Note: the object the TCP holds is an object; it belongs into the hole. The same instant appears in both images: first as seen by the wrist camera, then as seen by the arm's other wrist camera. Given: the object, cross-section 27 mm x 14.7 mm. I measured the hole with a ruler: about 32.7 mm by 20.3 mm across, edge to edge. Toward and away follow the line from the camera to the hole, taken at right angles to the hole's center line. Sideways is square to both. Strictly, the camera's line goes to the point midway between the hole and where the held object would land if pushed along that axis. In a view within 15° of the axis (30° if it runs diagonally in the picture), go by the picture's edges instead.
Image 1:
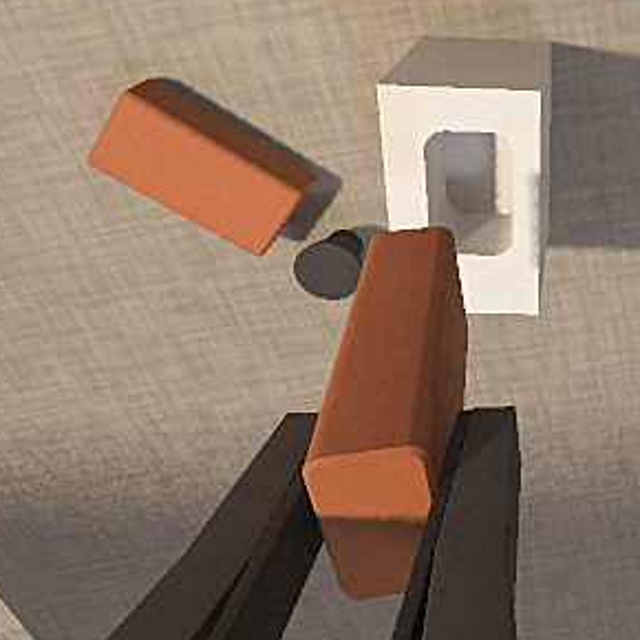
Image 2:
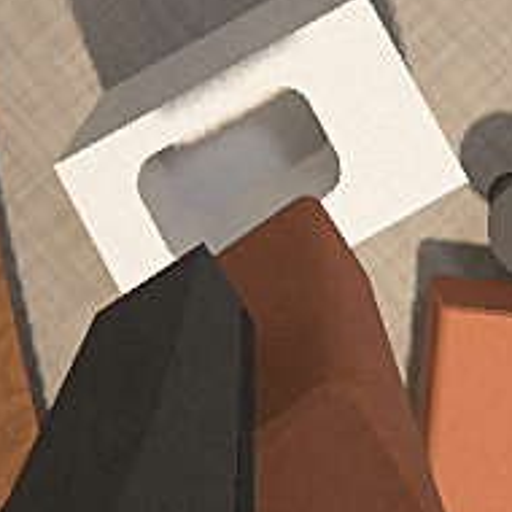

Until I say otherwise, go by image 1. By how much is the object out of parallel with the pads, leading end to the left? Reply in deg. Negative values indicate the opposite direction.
+8
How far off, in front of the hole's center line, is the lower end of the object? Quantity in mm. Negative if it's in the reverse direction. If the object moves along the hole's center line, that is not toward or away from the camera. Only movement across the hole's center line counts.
-2.6
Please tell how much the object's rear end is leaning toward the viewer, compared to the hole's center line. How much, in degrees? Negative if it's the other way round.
0
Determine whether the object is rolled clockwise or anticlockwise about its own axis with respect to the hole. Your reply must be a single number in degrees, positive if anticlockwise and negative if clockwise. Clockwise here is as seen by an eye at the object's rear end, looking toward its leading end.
+5
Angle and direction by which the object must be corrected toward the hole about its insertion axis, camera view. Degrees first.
5° clockwise
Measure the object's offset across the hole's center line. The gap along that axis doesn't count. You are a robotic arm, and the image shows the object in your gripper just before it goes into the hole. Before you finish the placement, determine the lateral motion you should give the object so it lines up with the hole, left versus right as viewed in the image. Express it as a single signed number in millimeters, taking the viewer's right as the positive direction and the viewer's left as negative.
+2.6 mm
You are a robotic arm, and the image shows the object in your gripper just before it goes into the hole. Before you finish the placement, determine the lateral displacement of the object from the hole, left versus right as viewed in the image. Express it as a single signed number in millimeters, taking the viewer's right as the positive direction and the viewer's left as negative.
-2.6 mm
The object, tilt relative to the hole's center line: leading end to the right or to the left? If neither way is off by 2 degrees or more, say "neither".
left
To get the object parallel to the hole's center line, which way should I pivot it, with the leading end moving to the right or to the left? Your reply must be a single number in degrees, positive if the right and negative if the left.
+7
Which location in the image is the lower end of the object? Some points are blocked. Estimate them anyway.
(422, 287)
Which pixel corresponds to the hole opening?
(470, 195)
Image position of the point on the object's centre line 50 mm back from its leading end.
(384, 522)
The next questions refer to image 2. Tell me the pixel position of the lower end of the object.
(255, 299)
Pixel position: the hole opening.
(238, 175)
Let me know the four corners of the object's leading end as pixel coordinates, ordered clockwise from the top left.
(141, 312), (310, 193), (369, 287), (198, 409)
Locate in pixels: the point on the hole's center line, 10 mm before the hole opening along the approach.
(237, 198)
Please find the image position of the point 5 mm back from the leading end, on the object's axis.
(254, 315)
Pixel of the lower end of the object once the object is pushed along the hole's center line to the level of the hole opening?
(256, 188)
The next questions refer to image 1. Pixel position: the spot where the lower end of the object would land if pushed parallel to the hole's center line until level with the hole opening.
(456, 201)
